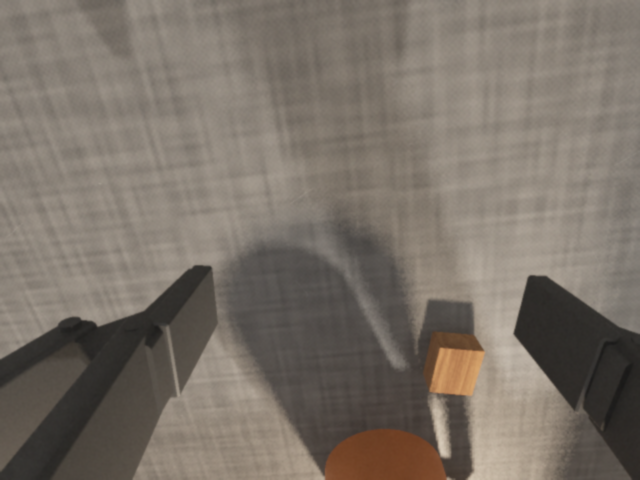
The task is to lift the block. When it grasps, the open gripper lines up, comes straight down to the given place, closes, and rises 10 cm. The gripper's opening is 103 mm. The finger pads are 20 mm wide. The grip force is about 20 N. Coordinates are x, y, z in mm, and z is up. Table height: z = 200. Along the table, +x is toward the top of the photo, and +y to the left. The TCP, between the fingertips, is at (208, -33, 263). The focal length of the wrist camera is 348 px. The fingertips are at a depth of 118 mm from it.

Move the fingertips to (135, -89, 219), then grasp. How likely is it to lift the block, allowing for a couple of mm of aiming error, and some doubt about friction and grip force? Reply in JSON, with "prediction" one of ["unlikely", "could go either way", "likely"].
{"prediction": "unlikely"}
